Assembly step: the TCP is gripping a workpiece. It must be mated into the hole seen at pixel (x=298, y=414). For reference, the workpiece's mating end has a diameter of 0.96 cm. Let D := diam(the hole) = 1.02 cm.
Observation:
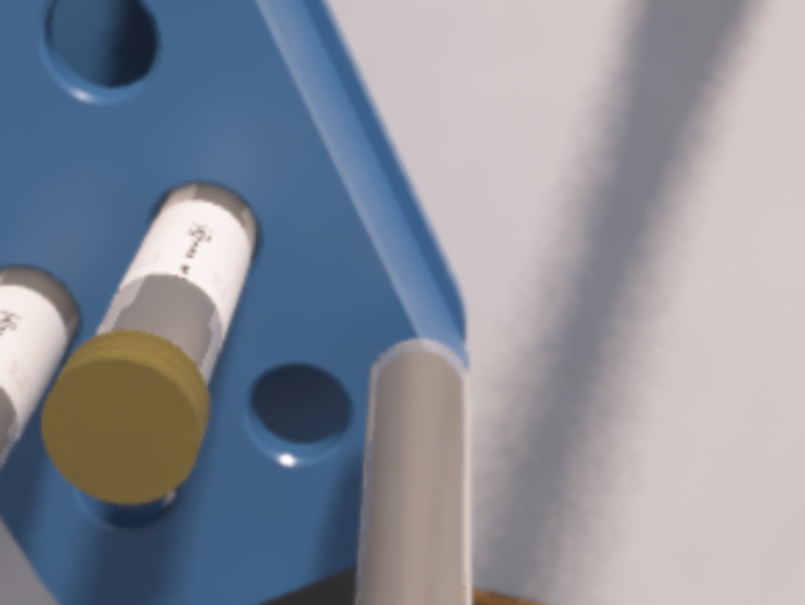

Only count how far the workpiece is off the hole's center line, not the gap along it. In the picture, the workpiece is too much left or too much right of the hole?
Too much right
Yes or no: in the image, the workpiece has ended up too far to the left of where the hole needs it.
No
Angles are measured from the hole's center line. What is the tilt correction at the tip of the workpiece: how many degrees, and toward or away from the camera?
14° away from the camera
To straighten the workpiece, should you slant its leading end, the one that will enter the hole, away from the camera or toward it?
away
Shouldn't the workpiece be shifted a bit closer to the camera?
No
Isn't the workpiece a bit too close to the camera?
Yes
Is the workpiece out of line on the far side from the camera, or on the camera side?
On the camera side, 8.9 mm.
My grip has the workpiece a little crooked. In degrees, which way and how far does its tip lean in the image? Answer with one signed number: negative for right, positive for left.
3°
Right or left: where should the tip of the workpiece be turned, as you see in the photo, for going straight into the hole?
right
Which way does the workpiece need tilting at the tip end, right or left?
Right
